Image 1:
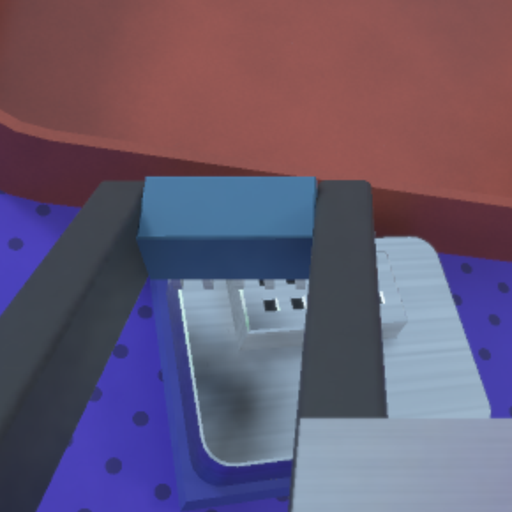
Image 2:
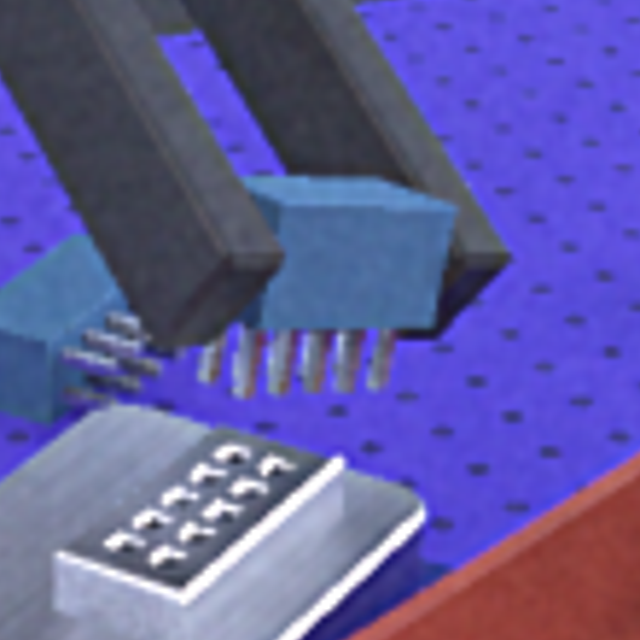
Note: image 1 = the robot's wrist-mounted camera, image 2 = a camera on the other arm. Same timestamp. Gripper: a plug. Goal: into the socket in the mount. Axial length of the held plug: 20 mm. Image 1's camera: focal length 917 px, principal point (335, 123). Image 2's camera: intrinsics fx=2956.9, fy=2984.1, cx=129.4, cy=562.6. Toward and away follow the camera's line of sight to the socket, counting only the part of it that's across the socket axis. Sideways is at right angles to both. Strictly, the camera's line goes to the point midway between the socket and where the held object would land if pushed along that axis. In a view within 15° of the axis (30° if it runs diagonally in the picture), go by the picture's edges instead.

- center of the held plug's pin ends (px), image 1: (240, 272)
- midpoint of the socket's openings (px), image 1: (321, 288)
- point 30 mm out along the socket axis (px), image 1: (379, 191)
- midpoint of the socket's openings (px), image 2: (202, 505)
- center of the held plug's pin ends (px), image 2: (293, 385)
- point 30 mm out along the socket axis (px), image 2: (200, 230)
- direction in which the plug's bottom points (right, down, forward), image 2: [-0.18, 0.94, 0.28]
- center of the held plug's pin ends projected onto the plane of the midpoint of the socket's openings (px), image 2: (292, 436)
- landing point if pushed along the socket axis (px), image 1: (232, 289)
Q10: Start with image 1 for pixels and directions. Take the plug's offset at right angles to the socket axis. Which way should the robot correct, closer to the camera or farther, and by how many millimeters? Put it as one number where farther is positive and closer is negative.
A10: +9 mm
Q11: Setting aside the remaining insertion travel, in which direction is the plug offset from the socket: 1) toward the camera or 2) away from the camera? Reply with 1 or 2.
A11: 1
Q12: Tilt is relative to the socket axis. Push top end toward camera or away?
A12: away
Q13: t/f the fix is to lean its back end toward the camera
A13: false
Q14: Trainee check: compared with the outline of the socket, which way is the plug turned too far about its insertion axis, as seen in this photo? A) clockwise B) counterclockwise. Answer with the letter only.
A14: A
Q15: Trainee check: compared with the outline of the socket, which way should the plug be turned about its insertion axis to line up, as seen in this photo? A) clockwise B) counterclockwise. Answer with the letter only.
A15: B
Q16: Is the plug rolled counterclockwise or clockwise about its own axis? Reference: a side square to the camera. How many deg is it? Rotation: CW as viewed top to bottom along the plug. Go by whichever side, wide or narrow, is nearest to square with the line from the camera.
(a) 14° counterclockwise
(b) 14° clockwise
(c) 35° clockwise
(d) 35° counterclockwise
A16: b
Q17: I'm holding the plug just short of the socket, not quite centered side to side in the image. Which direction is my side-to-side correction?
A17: Rightward.
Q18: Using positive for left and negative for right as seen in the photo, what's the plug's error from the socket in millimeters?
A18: +14 mm
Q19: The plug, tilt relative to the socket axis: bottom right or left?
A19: right
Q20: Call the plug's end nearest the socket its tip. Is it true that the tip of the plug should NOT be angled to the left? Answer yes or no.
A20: no
